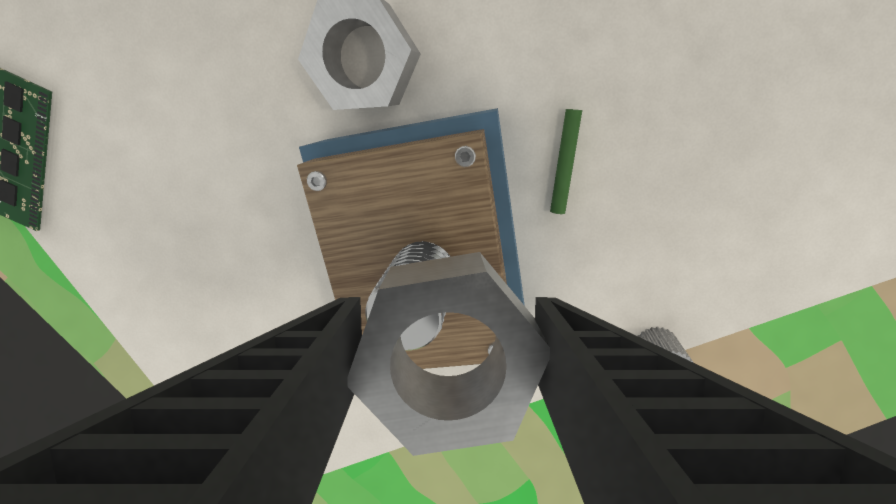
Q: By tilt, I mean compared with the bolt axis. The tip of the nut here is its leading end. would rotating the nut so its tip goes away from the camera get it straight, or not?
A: no
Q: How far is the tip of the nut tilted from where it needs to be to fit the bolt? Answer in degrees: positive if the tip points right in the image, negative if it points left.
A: -4°
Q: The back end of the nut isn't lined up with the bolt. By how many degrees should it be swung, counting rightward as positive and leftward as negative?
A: -4°
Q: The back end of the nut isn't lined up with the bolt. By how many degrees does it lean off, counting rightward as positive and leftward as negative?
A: +4°
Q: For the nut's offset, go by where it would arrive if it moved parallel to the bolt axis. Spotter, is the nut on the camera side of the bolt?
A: Yes
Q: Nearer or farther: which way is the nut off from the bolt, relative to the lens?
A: Nearer
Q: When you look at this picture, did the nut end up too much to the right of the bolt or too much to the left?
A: right
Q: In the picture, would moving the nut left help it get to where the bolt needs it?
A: Yes
